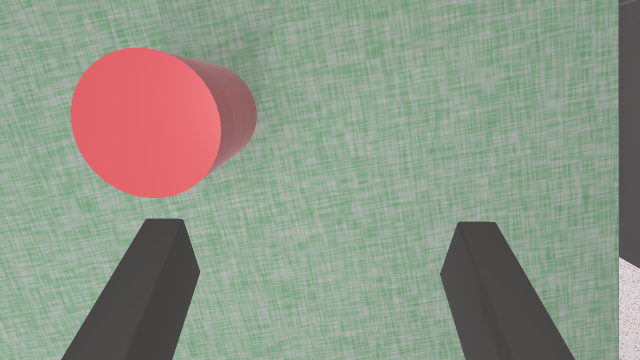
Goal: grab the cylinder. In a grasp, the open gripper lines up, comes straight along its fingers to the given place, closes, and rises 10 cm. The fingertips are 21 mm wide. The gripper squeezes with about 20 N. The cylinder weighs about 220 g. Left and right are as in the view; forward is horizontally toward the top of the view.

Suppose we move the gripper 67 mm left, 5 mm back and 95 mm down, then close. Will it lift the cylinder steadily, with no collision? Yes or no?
No

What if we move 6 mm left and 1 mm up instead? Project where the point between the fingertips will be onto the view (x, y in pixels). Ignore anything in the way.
[297, 250]

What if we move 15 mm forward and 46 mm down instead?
[320, 159]

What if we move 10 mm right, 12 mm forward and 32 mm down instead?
[350, 175]

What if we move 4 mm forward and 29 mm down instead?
[320, 200]
